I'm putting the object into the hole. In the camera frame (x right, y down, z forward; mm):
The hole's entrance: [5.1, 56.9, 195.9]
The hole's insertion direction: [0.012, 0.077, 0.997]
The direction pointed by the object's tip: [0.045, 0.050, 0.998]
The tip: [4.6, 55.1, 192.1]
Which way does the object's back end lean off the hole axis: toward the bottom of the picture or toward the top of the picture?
Down
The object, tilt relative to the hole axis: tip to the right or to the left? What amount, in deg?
Right, 2 degrees
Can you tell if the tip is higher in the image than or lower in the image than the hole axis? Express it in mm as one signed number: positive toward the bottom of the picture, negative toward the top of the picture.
-1
